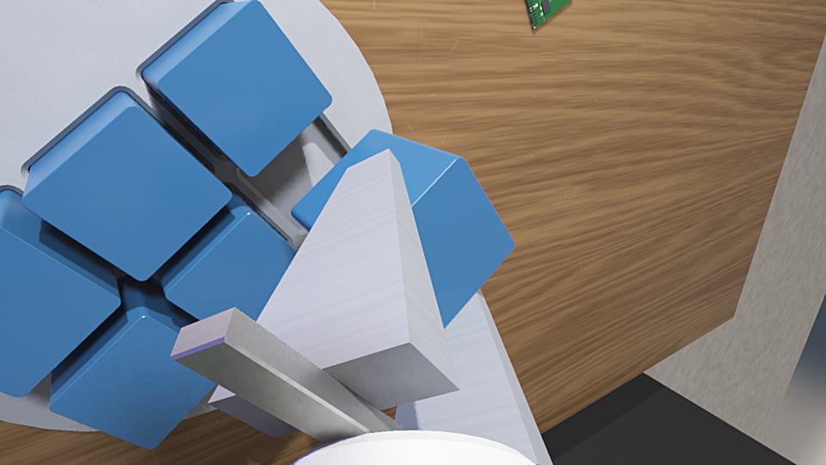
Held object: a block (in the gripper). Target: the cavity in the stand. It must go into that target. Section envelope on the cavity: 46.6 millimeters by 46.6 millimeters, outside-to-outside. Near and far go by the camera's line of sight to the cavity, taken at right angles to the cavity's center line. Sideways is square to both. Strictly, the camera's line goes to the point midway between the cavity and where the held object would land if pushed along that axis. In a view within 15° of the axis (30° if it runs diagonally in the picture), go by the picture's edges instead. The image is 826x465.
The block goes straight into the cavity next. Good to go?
Yes. It's lined up and straight, so slide it straight in.
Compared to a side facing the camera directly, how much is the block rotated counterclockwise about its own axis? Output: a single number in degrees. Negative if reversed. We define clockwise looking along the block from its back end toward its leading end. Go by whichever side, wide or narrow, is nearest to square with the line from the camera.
-15.5
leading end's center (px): (366, 207)
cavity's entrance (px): (306, 171)
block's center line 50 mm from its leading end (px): (441, 253)
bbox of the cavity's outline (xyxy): [237, 103, 364, 233]
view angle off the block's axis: 33.7 degrees
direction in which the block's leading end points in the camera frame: [-0.55, -0.33, 0.77]
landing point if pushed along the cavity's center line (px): (306, 171)
